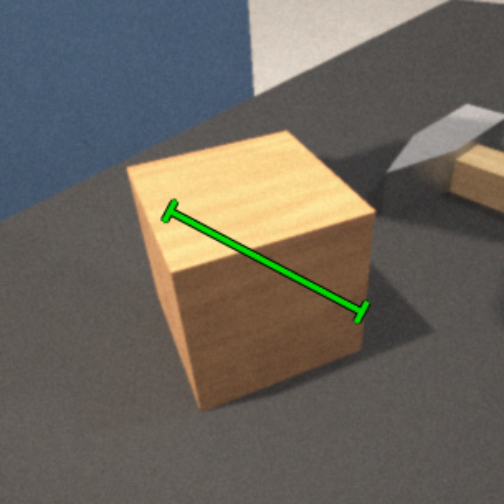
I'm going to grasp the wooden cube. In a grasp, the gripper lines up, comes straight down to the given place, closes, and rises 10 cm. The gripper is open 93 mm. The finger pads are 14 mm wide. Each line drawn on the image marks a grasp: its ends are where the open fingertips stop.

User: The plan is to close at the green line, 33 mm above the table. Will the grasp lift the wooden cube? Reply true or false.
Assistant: true
